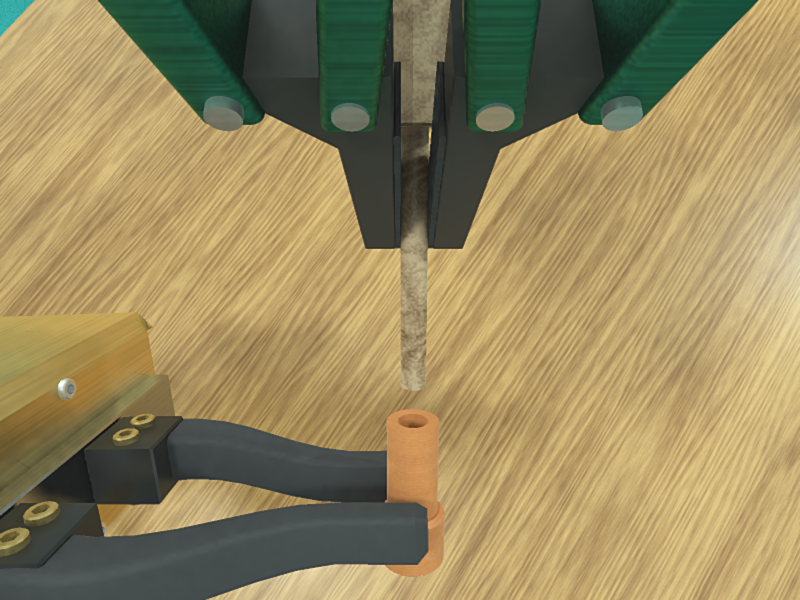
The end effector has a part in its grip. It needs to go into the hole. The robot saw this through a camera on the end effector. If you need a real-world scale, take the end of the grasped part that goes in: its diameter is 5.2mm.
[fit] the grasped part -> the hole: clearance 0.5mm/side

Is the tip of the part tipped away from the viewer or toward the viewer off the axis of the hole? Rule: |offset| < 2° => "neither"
neither
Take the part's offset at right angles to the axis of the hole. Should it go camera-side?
Yes.
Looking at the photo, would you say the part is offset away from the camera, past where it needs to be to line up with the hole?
Yes
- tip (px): (413, 385)
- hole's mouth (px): (412, 420)
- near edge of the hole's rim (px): (412, 428)
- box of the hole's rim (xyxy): [397, 413, 428, 428]
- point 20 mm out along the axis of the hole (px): (413, 325)
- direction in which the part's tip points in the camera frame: [0.00, 0.97, 0.26]
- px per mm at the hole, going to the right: 5.0
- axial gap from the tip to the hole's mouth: 6.4 mm
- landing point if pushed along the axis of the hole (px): (413, 414)
